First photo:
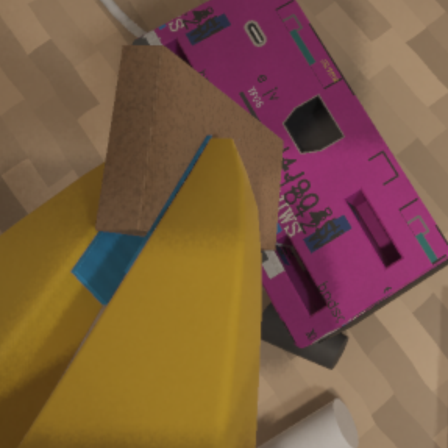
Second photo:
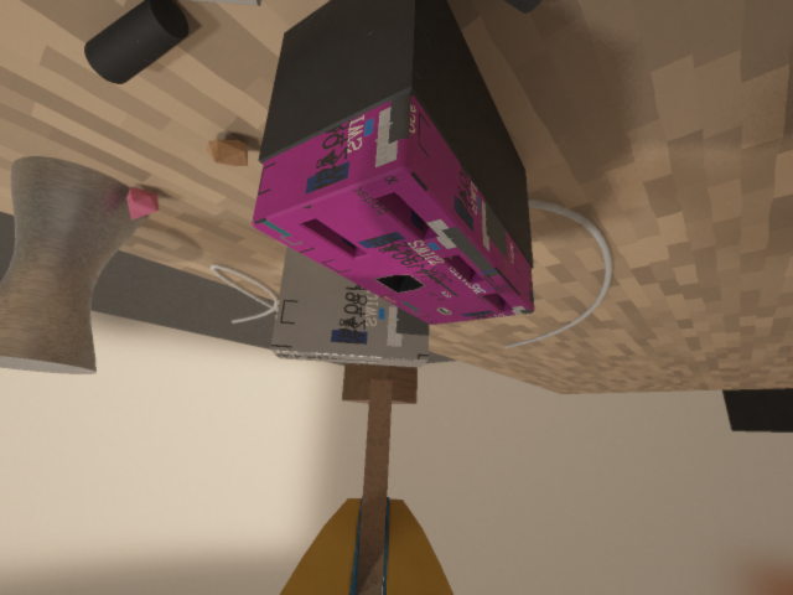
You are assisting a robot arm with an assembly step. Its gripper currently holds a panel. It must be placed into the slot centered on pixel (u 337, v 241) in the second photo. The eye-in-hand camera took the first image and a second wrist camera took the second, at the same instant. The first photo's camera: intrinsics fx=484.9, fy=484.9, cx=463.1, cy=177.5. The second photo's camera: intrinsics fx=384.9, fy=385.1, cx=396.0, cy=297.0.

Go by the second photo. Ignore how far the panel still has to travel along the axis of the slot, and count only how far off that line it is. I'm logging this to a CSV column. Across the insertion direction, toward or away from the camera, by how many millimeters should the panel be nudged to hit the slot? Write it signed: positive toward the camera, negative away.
1.6
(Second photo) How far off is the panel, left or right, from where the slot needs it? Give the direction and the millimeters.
17.2 mm right
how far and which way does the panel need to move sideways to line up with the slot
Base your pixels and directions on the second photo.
17.2 mm left
